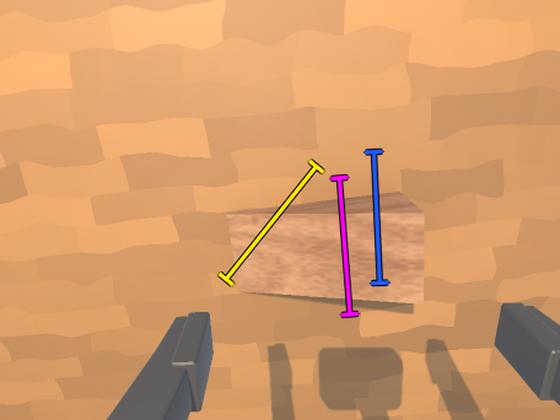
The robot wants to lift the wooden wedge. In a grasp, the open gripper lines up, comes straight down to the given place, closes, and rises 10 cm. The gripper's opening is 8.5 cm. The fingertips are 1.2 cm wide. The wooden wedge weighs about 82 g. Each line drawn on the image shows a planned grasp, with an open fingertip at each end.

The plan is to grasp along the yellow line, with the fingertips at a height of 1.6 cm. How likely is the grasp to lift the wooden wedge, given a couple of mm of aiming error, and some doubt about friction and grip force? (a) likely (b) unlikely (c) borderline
b
